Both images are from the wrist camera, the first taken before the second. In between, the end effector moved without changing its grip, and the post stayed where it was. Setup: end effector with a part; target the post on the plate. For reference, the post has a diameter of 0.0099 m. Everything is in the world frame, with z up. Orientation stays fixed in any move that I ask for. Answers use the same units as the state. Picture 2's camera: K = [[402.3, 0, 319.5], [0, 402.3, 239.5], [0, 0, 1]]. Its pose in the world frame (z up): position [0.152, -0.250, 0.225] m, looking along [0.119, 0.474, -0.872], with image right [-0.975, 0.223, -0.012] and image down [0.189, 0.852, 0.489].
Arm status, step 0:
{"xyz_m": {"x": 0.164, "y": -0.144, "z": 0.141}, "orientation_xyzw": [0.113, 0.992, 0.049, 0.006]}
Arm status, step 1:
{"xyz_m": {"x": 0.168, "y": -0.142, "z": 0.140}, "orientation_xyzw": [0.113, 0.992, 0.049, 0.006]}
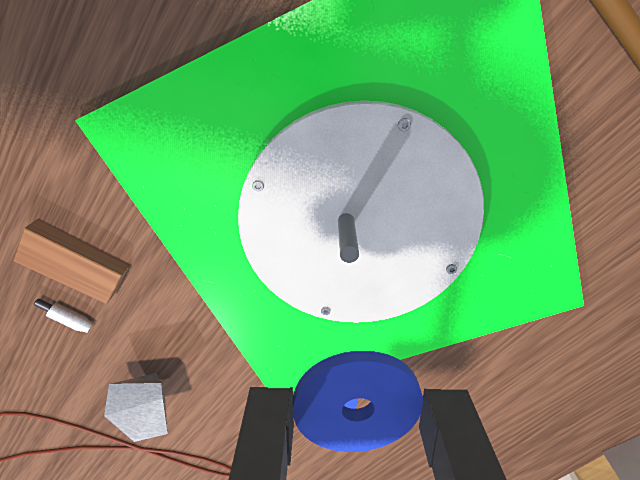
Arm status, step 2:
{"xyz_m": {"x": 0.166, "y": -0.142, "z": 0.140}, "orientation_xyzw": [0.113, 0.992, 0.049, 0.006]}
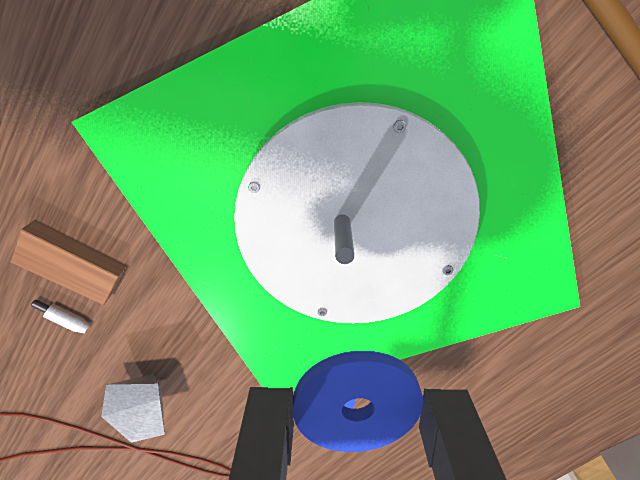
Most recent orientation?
[0.113, 0.992, 0.049, 0.006]
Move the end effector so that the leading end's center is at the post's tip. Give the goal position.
{"x": 0.166, "y": -0.142, "z": 0.053}
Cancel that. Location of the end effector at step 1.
{"x": 0.168, "y": -0.142, "z": 0.140}
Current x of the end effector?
0.166 m
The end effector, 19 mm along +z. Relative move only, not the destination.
{"x": 0.000, "y": 0.000, "z": 0.019}
